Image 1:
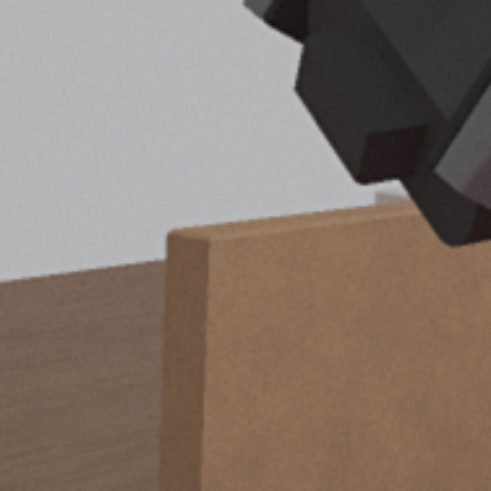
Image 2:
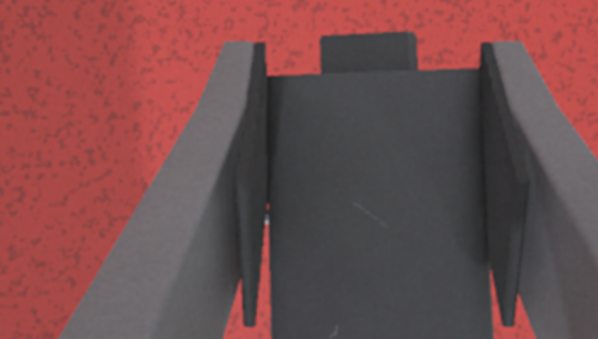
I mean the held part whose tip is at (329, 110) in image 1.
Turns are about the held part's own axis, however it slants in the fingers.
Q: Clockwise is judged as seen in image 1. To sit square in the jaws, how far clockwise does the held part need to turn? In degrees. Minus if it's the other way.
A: -16.9
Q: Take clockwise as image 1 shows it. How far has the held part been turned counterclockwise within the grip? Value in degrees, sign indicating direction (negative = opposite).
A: -16.9
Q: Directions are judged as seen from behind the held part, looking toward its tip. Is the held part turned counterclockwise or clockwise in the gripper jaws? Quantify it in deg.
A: Counterclockwise, 16.9°
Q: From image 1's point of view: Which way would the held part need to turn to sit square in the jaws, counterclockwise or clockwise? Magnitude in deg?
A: Counterclockwise, 16.9°
